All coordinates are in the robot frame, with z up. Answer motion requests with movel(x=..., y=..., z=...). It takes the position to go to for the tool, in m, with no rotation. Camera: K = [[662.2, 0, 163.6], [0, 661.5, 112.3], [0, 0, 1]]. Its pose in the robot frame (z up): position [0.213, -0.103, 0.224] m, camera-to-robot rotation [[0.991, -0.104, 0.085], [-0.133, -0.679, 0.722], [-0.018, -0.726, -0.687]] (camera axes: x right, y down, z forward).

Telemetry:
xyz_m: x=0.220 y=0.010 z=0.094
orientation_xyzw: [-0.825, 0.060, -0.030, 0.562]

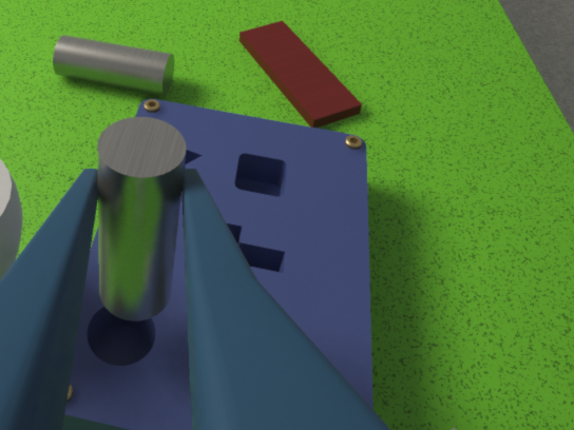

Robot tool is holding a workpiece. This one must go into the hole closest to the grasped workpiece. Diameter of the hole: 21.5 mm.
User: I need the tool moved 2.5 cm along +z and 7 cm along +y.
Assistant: movel(x=0.220, y=0.080, z=0.119)
